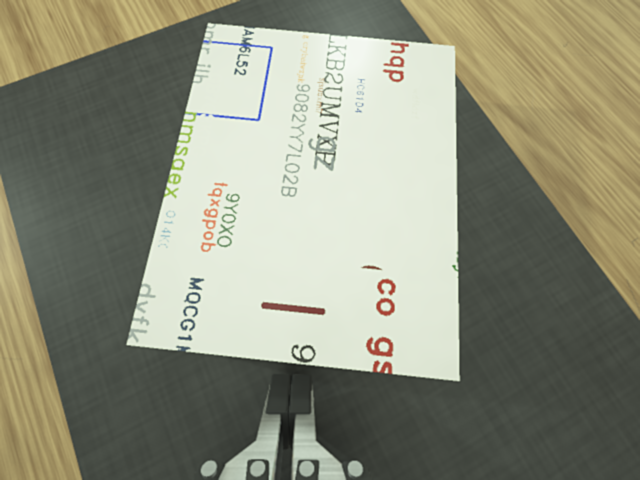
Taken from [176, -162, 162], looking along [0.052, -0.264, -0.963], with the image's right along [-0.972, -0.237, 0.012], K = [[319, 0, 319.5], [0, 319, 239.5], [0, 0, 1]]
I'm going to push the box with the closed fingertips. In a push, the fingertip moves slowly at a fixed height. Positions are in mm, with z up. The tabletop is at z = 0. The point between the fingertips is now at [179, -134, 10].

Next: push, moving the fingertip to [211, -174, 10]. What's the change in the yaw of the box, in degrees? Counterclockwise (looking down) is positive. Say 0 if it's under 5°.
-14
